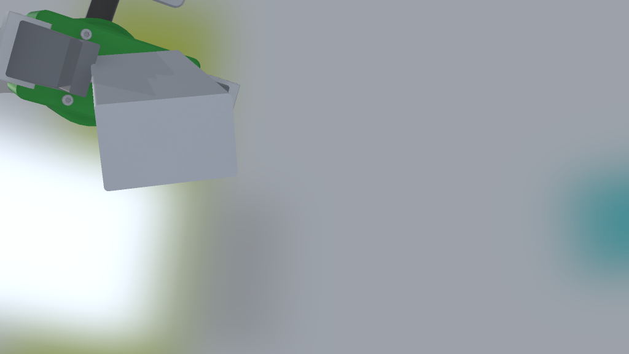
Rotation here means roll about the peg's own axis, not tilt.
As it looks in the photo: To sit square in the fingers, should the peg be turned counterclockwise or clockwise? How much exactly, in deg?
23 degrees clockwise
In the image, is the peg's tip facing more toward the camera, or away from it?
Toward
